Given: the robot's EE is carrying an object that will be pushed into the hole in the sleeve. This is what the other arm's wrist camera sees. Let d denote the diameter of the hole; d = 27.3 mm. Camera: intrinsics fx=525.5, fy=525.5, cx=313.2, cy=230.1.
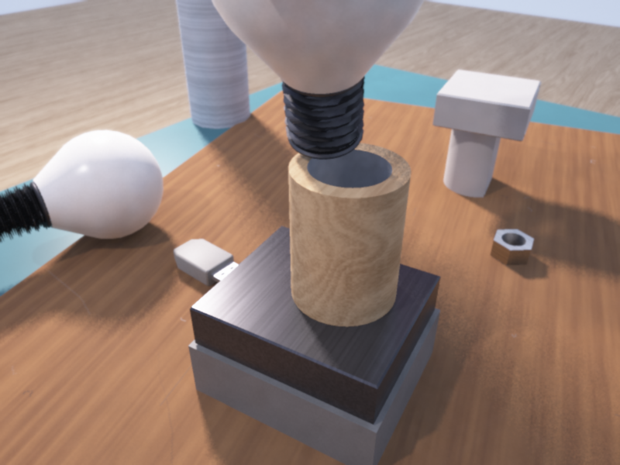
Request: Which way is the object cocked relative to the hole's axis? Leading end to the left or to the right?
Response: Right
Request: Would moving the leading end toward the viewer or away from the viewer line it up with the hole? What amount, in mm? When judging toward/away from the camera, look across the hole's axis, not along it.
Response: Toward, 12.7 mm
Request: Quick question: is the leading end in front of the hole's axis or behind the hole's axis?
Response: Behind
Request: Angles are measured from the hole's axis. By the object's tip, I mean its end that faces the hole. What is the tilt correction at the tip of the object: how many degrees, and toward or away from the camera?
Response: 16° toward the camera
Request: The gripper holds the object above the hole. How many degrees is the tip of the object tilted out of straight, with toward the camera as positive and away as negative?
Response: -16°
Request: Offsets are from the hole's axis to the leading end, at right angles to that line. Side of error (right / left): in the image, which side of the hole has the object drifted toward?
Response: Left
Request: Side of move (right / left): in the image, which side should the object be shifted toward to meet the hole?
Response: Right
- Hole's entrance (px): [349, 167]
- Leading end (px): [324, 135]
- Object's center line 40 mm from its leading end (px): [320, 23]
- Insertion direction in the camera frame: [-0.01, 0.83, 0.56]
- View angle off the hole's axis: 63°
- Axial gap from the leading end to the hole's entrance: 5.1 mm
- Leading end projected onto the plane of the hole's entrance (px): [324, 149]
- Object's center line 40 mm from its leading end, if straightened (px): [327, 8]
